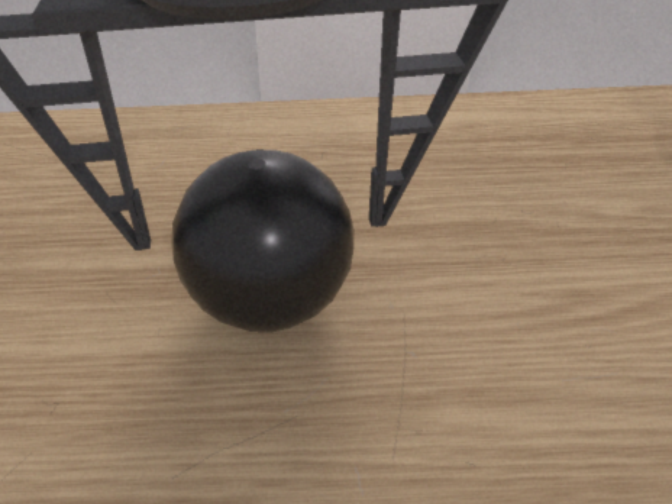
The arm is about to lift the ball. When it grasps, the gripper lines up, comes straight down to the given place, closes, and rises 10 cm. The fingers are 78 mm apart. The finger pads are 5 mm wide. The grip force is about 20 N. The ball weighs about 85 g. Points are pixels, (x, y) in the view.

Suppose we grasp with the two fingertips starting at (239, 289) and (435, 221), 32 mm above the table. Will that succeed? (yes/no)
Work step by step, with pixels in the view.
Way in: a finger hits the ball at (229, 236).
Answer: no
